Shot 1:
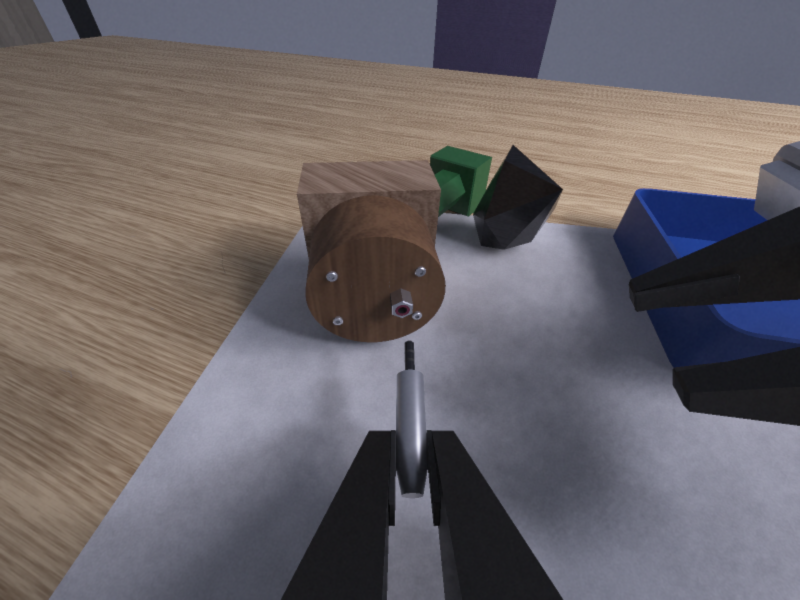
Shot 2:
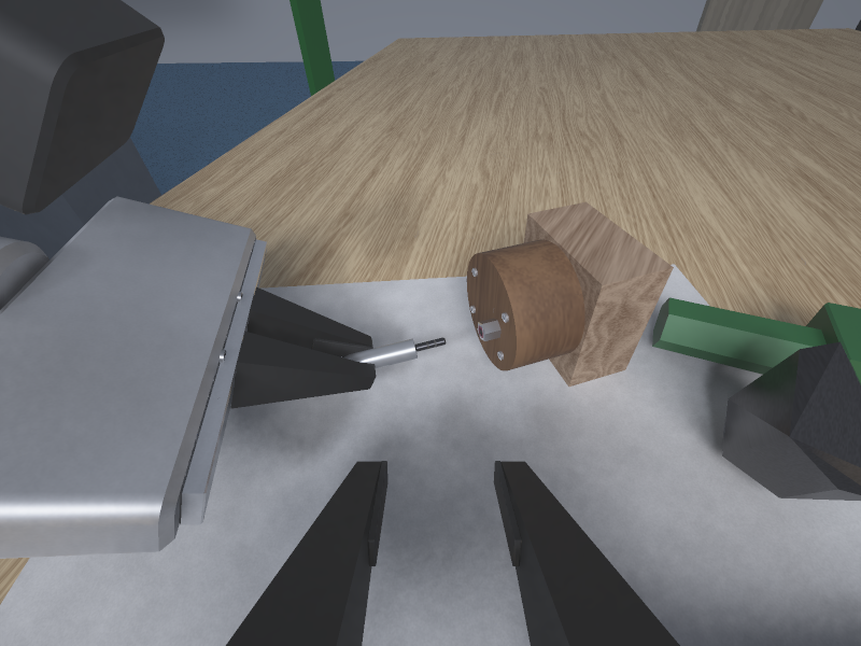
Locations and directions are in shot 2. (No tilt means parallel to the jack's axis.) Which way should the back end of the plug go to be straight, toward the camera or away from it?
Toward the camera, by 9°.
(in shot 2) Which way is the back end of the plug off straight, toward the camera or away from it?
Away from the camera, by 9°.
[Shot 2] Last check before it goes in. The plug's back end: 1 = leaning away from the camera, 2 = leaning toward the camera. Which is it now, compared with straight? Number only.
1
